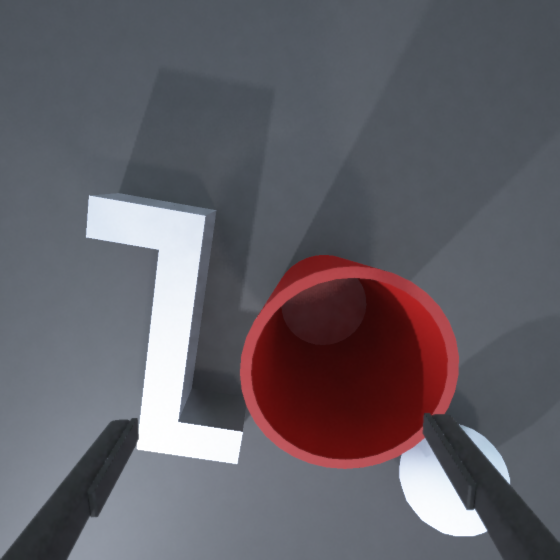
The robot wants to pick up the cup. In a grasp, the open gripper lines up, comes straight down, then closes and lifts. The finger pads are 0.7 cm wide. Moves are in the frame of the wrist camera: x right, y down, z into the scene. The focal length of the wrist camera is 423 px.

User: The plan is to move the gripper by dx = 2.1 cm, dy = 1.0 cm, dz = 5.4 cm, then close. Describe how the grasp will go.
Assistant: It slips out as the fingers close.

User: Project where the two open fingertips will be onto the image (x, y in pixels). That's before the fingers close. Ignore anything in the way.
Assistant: [232, 406] and [428, 403]

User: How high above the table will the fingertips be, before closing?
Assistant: 4.5 cm

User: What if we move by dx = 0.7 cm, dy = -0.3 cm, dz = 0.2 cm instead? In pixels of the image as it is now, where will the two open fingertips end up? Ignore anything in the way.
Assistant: [164, 416] and [443, 411]

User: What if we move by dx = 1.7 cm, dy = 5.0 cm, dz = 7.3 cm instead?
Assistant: [228, 481] and [404, 478]

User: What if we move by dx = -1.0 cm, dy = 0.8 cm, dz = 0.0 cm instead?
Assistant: [103, 456] and [387, 451]

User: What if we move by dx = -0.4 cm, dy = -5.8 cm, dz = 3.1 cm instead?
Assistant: [158, 234] and [383, 230]
